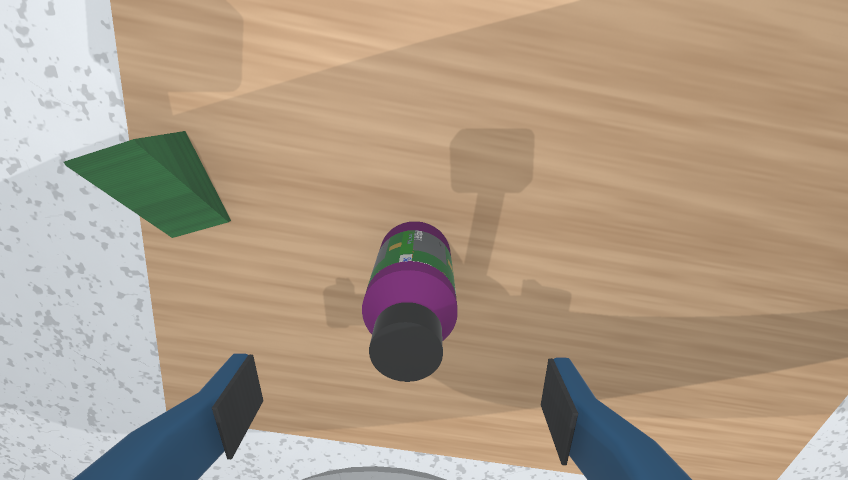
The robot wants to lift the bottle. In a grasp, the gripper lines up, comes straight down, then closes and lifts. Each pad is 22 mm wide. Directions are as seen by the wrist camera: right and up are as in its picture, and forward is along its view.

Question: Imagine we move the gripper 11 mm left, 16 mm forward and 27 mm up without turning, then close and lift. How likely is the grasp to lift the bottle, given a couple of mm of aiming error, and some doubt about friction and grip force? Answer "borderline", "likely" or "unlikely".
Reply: borderline

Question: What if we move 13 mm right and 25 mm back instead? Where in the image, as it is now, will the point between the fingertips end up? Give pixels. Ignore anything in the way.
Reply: [440, 412]

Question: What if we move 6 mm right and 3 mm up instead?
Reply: [416, 371]

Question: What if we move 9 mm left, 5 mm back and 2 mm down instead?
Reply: [374, 392]

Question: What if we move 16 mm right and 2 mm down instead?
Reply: [443, 386]

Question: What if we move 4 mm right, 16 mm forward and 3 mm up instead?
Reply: [412, 358]
